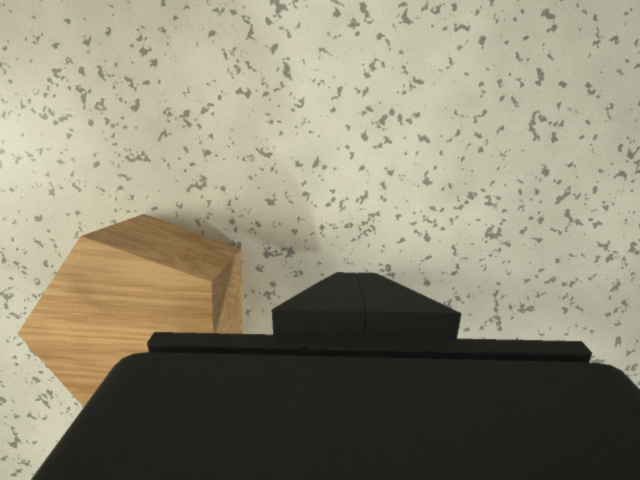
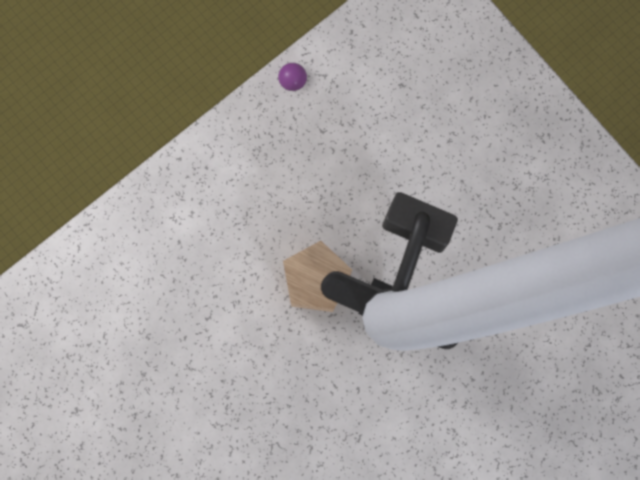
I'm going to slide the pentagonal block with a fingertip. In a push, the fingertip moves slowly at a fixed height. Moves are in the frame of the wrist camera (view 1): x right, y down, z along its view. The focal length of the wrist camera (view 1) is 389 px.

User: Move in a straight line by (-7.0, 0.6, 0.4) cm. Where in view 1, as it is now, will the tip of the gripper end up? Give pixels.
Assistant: (185, 304)

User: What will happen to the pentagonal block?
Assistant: It slides along with almost no turn.

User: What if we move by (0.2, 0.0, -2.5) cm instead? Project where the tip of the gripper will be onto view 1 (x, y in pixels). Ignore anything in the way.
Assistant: (367, 299)

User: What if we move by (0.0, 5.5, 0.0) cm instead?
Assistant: (355, 424)

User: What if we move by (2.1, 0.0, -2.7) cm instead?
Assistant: (425, 300)
